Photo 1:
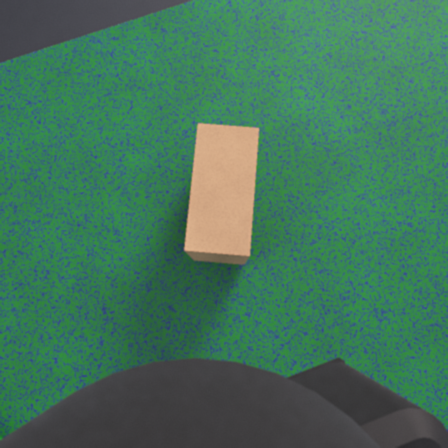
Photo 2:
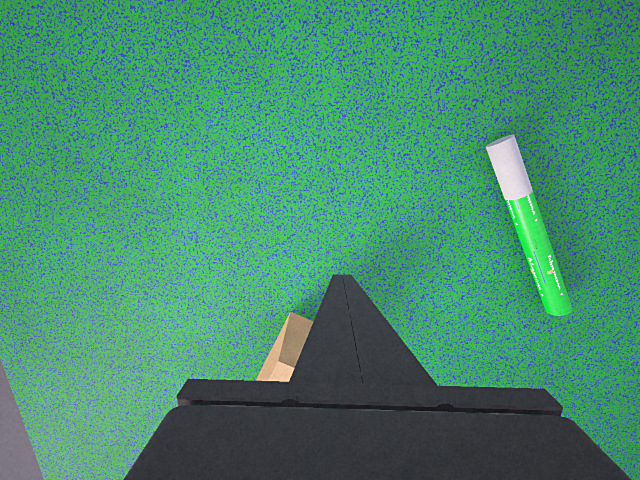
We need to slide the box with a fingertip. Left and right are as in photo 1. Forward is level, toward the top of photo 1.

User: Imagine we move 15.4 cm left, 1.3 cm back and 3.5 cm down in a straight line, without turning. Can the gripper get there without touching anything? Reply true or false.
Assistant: true
